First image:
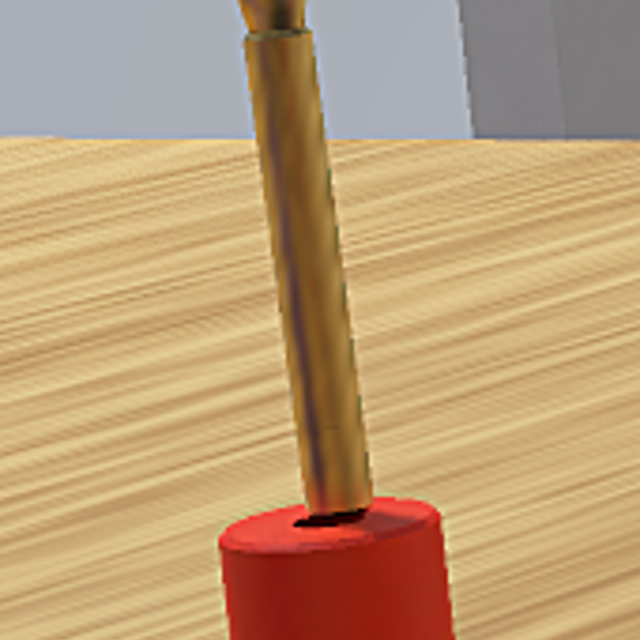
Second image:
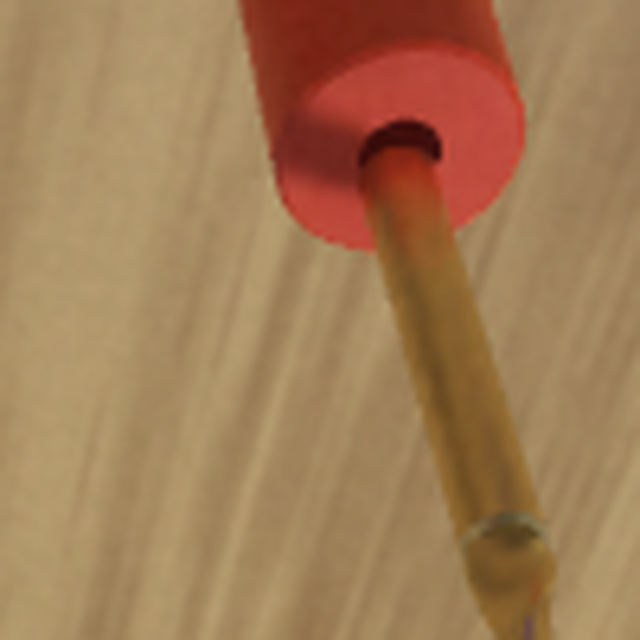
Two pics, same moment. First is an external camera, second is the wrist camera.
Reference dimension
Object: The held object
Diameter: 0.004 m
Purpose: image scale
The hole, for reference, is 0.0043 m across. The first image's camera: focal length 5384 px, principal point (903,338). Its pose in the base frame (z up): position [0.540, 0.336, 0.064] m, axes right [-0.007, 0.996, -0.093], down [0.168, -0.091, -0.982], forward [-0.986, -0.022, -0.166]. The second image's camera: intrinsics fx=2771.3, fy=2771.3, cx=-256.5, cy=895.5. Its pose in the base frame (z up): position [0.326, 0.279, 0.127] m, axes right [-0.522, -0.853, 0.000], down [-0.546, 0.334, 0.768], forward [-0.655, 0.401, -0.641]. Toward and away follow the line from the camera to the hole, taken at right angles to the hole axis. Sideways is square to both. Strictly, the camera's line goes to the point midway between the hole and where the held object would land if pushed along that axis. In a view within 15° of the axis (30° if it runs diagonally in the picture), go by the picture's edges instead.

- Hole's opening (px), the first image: (329,520)
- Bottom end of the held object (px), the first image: (341,513)
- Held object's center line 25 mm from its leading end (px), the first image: (284,85)
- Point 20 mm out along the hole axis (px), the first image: (290,178)
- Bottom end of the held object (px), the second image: (394,173)
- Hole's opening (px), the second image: (400,154)
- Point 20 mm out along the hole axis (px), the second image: (464,407)
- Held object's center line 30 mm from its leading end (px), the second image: (513,575)
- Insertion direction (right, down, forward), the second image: [0.00, -0.77, 0.64]
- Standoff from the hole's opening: 0 mm
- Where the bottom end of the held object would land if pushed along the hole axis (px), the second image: (394,171)
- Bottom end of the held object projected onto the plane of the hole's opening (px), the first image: (341,516)
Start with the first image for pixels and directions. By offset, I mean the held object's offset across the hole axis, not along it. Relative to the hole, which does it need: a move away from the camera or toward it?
toward
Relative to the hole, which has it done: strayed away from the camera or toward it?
away
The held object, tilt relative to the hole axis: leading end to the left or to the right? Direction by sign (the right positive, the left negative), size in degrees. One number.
1
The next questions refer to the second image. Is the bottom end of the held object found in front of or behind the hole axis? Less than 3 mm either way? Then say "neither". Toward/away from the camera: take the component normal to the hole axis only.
neither
